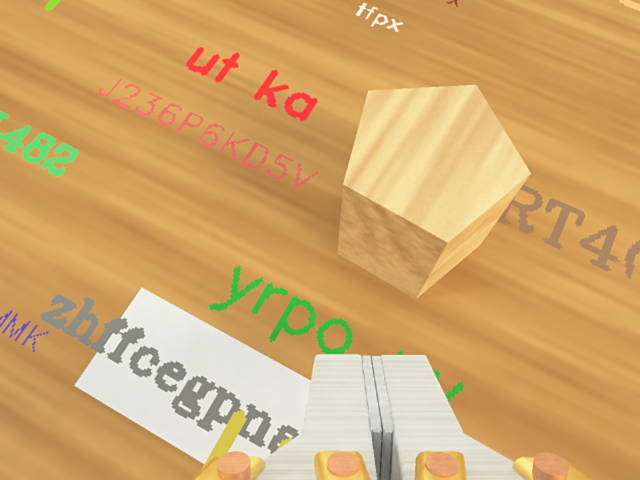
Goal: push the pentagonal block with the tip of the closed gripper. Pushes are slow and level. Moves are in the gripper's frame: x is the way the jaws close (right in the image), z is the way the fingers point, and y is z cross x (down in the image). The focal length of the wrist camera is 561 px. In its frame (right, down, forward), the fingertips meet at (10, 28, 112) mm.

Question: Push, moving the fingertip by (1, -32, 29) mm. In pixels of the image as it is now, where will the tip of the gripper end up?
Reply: (366, 188)

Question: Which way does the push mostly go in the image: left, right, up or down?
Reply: up

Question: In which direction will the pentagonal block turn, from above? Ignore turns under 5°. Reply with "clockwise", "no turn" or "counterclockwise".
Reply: clockwise

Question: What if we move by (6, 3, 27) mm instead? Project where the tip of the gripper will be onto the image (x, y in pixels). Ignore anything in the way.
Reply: (383, 328)

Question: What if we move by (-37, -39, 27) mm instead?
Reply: (198, 160)

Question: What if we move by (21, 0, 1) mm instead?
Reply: (472, 377)

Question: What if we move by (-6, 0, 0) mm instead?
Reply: (339, 380)

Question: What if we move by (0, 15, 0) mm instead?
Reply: (366, 443)
